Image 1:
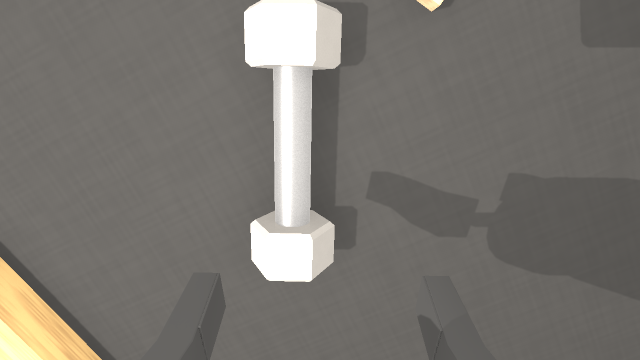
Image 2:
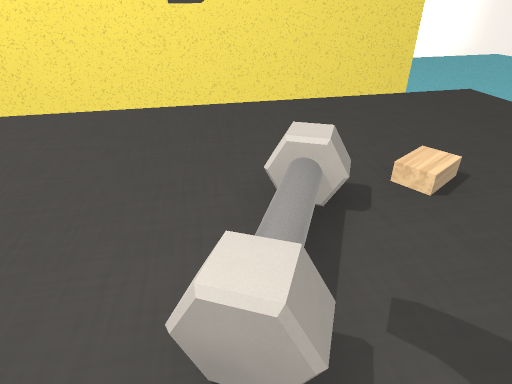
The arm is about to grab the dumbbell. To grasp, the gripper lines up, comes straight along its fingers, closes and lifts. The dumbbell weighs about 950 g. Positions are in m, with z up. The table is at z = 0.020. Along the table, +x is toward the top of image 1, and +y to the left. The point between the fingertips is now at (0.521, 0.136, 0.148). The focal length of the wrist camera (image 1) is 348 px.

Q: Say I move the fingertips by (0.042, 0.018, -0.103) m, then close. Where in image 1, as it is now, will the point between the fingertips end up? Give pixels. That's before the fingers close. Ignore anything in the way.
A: (293, 144)

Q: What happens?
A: It's held firmly, and lifts cleanly.

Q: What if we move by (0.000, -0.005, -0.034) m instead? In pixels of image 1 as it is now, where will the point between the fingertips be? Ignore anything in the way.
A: (331, 252)

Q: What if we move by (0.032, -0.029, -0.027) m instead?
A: (386, 194)

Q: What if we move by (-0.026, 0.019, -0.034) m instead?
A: (284, 298)

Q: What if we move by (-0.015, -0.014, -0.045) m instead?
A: (347, 269)

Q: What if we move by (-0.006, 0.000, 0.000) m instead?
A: (320, 304)
